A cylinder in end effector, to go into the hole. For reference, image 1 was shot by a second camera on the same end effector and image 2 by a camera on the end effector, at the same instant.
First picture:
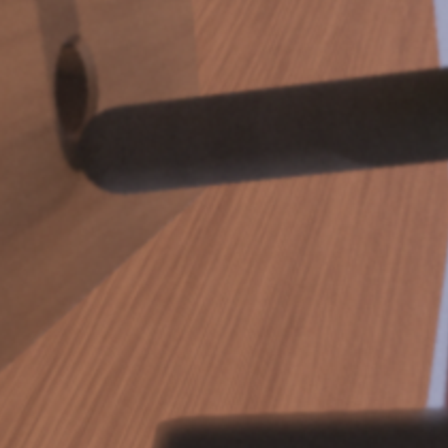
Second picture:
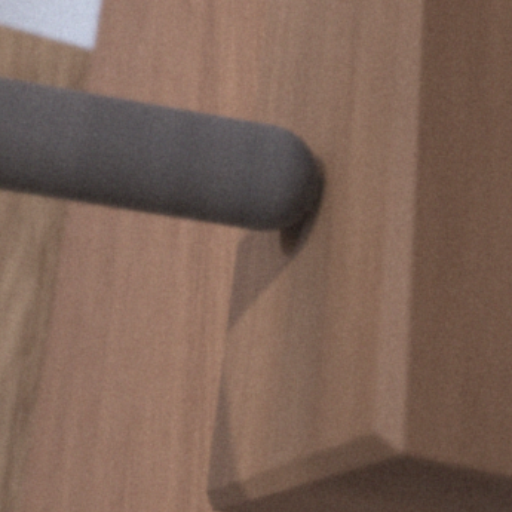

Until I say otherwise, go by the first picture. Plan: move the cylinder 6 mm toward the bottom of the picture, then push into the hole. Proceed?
Not yet. That move goes the wrong way. Tilt the cylinder's tail end 4.5° toward the bottom of the picture and 3.7° to the far side, pivoting on its tip. Shift the cylinder 6 mm toward the top of the picture. Then guide it straight in.
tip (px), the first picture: [82, 154]
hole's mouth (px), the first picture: [77, 88]
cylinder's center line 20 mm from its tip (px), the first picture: [280, 132]
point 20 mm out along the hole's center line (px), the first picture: [280, 81]
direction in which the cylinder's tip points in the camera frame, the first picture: [-0.97, 0.12, 0.20]
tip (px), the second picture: [315, 186]
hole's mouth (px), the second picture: [290, 204]
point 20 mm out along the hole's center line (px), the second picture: [63, 147]
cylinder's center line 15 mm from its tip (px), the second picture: [131, 155]
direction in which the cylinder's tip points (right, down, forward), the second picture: [0.98, 0.17, 0.15]
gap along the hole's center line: 0 mm
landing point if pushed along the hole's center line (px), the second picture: [318, 187]
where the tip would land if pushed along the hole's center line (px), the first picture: [80, 154]
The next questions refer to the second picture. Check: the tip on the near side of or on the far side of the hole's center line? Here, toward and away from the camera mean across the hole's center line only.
near side
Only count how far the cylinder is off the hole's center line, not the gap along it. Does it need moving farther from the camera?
Yes.
